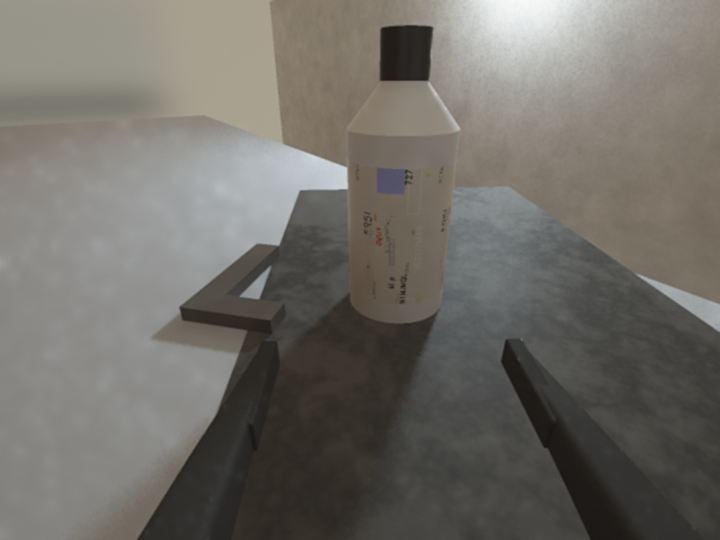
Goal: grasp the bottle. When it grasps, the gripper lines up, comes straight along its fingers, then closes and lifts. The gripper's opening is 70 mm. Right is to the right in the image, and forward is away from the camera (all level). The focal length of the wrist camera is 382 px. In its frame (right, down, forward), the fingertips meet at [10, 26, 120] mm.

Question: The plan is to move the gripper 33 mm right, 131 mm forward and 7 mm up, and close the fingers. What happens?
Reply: A finger hits the bottle on the way in.

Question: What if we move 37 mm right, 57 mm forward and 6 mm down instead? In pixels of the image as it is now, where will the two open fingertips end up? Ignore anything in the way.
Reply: [386, 281] and [541, 280]

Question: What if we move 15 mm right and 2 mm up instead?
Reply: [326, 348] and [550, 346]

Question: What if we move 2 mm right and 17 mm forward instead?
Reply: [293, 320] and [491, 318]

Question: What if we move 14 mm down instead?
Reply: [284, 386] and [495, 384]
